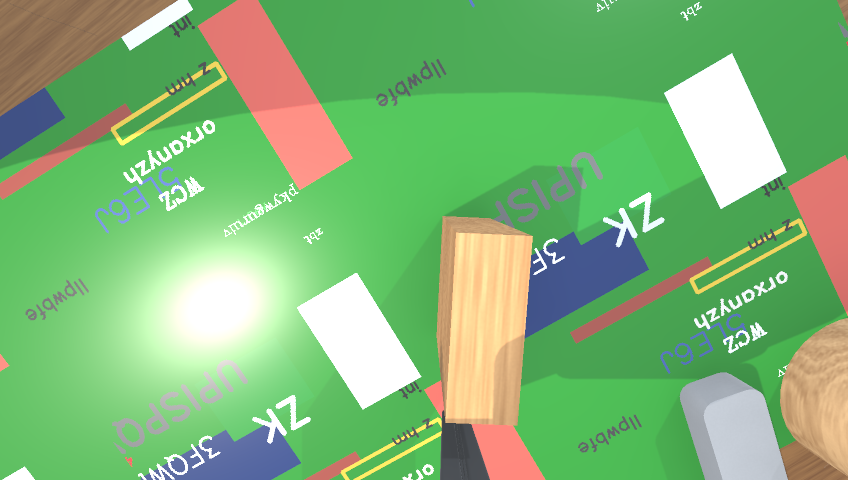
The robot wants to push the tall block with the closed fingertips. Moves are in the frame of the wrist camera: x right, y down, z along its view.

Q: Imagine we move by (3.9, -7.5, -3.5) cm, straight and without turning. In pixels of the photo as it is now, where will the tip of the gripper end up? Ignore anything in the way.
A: (599, 221)

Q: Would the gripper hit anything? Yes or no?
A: Yes

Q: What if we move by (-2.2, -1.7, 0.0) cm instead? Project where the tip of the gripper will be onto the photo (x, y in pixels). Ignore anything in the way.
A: (394, 379)

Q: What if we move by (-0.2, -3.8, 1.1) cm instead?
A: (447, 318)

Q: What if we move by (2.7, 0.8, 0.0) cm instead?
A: (525, 448)

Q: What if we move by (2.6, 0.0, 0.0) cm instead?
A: (523, 426)

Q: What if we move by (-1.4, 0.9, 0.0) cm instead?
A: (417, 450)
